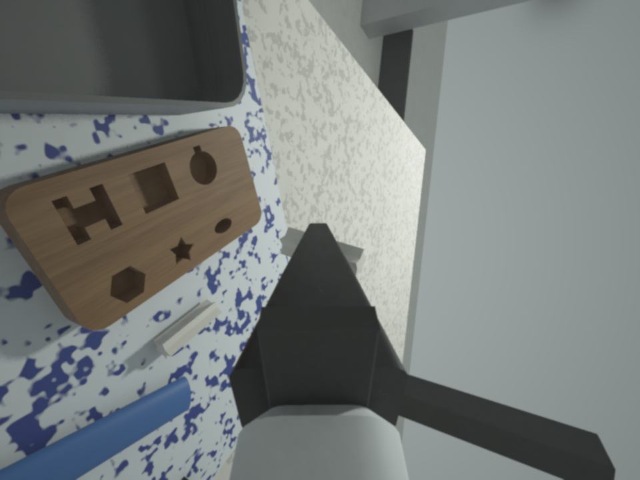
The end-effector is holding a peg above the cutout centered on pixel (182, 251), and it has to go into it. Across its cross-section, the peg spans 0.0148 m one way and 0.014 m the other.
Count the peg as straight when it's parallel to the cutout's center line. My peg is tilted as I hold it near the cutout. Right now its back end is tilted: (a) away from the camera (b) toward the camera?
a
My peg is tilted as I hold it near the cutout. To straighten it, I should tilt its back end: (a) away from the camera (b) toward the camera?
b
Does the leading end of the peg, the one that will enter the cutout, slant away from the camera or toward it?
toward
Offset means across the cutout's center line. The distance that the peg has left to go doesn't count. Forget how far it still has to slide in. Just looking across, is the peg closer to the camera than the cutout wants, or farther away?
farther away
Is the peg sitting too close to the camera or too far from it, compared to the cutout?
Too far
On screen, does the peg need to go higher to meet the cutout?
No
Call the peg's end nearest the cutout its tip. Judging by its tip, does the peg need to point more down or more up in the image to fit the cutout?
down
